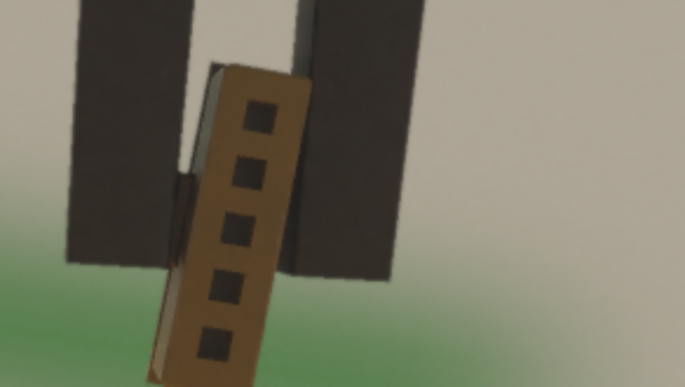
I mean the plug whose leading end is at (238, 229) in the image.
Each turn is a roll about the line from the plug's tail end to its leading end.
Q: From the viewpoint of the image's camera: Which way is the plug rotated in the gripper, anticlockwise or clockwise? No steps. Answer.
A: clockwise
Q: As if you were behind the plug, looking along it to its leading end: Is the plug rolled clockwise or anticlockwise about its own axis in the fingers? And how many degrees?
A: 6 degrees anticlockwise
